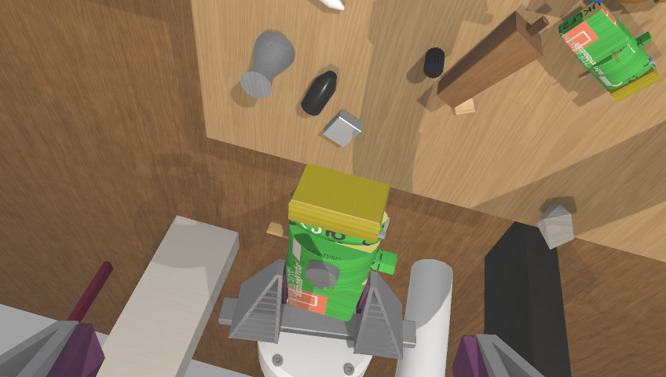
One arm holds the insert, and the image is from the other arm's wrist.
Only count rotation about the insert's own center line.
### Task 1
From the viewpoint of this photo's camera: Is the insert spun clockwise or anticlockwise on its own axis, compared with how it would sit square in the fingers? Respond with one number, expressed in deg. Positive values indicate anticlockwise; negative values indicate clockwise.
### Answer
-10
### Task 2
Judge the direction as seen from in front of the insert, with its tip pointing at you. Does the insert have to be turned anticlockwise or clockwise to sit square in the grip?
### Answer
Anticlockwise
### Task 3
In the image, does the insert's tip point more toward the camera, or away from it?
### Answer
Toward
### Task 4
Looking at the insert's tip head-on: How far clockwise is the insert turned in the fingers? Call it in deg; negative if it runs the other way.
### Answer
10
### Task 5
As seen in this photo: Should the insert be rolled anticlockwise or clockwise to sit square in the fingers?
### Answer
Anticlockwise
